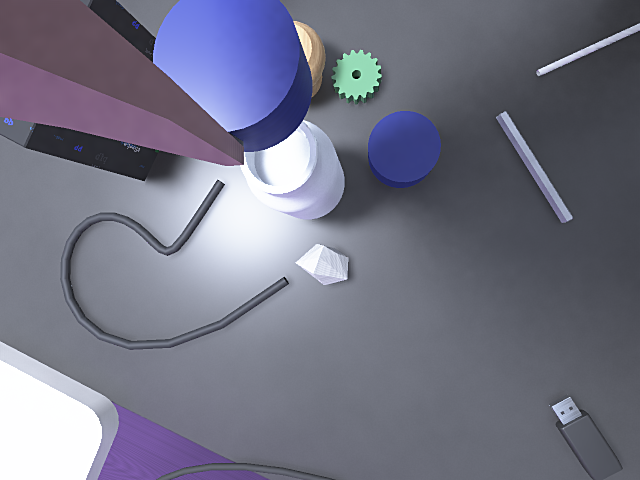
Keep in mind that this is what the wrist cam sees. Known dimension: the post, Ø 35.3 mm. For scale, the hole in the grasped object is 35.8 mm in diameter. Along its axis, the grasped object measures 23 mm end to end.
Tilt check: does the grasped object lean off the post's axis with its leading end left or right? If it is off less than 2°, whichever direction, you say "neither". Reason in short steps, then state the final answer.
Leading end at x=250, y=89
20 mm back along its center line: x=228, y=61
If it were straight, that would be at x=228, y=61
The difference has a component of 0.0 px left
At about 3.52 px/mm, that's 0.0 / 3.52 = 0.0 mm
Its rear end leans asin(0.0 / 20) = 0° that way
Answer: neither

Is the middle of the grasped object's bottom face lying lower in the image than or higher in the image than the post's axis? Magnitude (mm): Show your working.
Leading end at x=250, y=89, post at x=277, y=152
Gap along the axis ≈ 44.0 mm
Pushed straight on, it lands at x=281, y=129
Its miss has a component of 23.7 px up in the image
Scale that way ≈ 2.3 px/mm
Offset = 23.7 / 2.3 = 10.3 mm
Answer: Higher, 10.3 mm

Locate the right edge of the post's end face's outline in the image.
x=315, y=151

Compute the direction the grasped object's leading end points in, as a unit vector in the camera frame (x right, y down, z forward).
[0.13, 0.01, 0.99]

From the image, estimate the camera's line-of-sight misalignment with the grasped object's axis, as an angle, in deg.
27°
